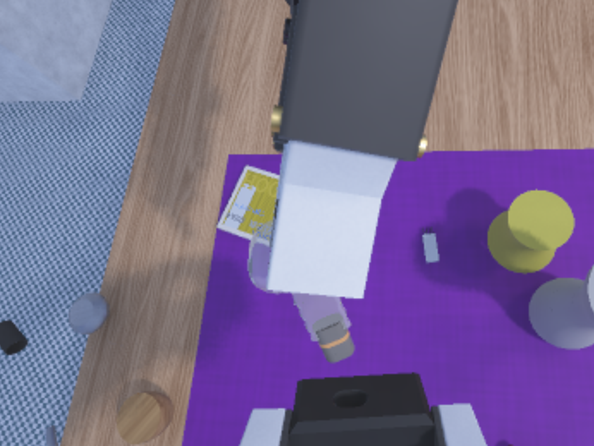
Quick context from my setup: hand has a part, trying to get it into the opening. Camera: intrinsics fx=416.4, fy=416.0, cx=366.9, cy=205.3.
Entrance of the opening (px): (350, 398)
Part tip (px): (340, 353)
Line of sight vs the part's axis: 51°
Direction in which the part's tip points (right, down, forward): [0.30, 0.88, 0.37]
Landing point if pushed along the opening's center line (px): (342, 399)
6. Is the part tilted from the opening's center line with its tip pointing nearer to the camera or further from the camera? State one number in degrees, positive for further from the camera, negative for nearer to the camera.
8
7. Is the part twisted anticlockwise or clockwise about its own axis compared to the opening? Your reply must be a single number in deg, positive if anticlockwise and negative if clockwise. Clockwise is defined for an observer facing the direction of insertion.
9
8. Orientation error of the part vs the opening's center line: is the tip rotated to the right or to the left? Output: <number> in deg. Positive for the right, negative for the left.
17
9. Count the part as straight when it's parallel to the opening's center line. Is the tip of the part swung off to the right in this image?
Yes.
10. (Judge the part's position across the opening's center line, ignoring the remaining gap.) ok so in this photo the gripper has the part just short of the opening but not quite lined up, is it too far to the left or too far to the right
too far to the left
